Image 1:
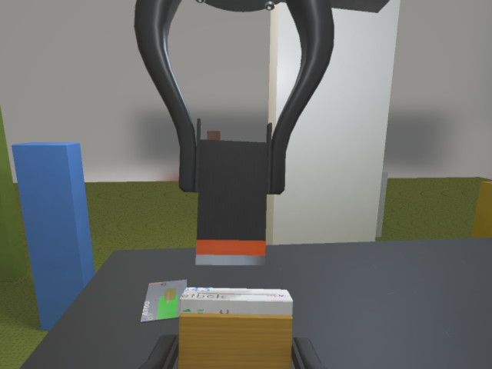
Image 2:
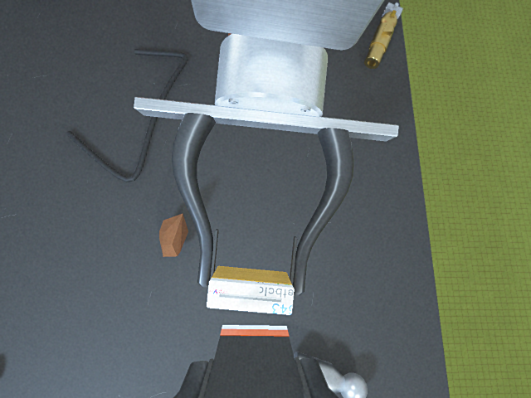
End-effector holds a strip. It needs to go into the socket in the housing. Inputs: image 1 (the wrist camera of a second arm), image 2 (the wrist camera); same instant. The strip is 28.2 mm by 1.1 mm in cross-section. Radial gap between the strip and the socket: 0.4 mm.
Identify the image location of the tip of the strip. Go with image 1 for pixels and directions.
x=230, y=264
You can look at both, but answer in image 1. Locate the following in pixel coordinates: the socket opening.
x=236, y=293
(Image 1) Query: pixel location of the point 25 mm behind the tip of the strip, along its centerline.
x=232, y=203
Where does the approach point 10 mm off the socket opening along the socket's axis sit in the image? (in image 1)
x=237, y=266
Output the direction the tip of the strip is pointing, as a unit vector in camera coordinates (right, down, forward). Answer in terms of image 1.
[-0.03, 1.00, -0.05]
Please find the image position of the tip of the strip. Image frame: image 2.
x=254, y=326
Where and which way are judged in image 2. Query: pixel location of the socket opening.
x=250, y=297
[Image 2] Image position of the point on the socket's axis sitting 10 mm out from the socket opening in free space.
x=250, y=305
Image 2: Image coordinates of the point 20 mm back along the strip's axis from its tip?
x=254, y=348
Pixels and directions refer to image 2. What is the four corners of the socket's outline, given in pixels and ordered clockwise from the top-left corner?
x=219, y=293, x=281, y=298, x=281, y=302, x=219, y=297
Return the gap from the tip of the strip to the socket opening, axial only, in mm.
8
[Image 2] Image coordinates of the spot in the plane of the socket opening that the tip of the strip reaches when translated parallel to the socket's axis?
x=254, y=319
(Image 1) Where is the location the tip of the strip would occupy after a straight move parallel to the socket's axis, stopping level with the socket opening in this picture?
x=229, y=285
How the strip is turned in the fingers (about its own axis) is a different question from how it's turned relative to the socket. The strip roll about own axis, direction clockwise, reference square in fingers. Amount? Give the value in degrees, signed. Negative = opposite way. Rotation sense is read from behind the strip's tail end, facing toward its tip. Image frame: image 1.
2
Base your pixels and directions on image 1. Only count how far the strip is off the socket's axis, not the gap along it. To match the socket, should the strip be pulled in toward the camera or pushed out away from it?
Pulled in
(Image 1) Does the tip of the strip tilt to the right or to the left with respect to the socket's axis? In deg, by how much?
0°
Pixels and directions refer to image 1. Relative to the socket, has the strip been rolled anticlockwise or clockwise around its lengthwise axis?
anticlockwise
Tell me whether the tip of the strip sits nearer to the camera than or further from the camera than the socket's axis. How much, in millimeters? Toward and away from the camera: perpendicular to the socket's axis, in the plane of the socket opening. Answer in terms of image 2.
10 mm further
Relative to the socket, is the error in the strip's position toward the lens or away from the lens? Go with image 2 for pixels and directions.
Away from the lens
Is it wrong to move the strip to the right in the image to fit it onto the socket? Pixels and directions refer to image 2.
Yes
